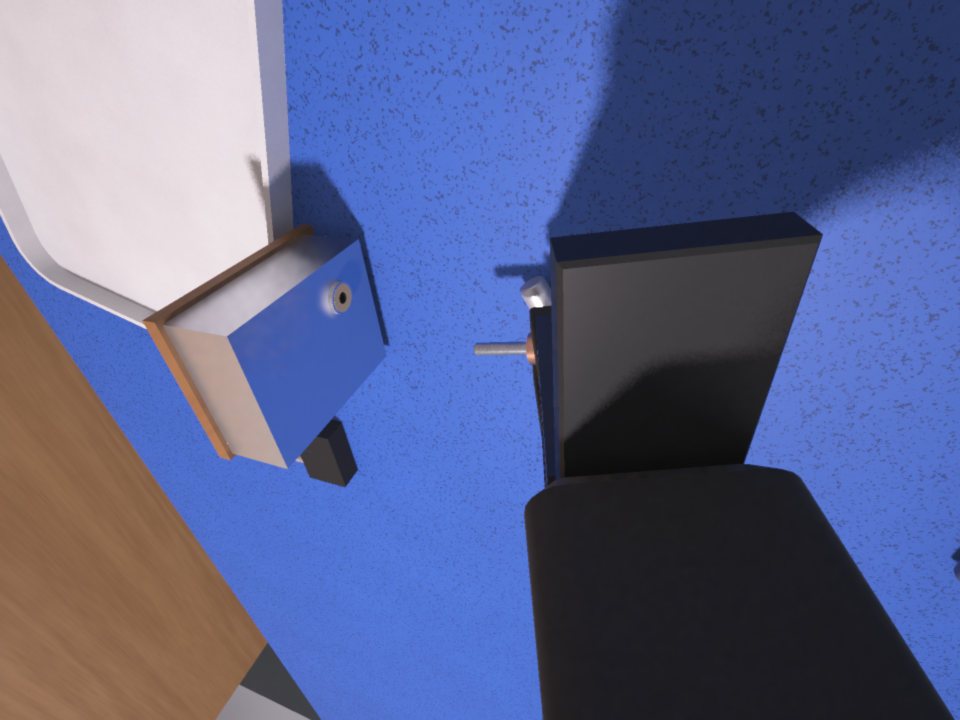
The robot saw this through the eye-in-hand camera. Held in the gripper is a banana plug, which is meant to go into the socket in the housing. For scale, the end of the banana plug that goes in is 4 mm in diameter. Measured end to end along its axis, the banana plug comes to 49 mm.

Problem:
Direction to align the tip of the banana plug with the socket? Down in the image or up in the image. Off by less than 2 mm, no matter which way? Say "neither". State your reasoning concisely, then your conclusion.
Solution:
Tip at [475, 349], socket at [342, 297]
Gap along the axis ≈ 51.3 mm
Pushed straight in, it lands at [335, 327]
Its miss has a component of 30.1 px down in the image
Scale that way ≈ 2.93 px/mm
Offset = 30.1 / 2.93 = 10.3 mm
So: up
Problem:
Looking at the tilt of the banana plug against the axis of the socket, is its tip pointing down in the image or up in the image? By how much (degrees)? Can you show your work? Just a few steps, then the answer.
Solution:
Tip at [475, 349]
10 mm back along its center line: [505, 348]
If it were straight, that would be at [506, 354]
The difference has a component of 5.4 px up in the image
At about 3.35 px/mm, that's 5.4 / 3.35 = 1.6 mm
Its tail end leans asin(1.6 / 10) = 9° that way, so its tip points down in the image
So: 9° down
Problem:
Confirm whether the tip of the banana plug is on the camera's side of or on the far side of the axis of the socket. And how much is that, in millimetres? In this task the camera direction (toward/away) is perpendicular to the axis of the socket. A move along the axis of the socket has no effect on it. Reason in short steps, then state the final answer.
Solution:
Tip at [475, 349], socket at [342, 297]
Gap along the axis ≈ 51.3 mm
Pushed straight in, it lands at [335, 327]
Its miss has a component of 3.4 px towards the camera
Scale that way ≈ 1.79 px/mm
Offset = 3.4 / 1.79 = 1.9 mm
So: 1.9 mm to the camera's side
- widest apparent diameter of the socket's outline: 12 px
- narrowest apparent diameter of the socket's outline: 7 px
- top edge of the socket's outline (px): [343, 291]
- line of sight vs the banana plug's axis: 66°
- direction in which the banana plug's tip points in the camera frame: [-0.91, 0.01, 0.41]
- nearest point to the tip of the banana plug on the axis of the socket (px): [482, 316]
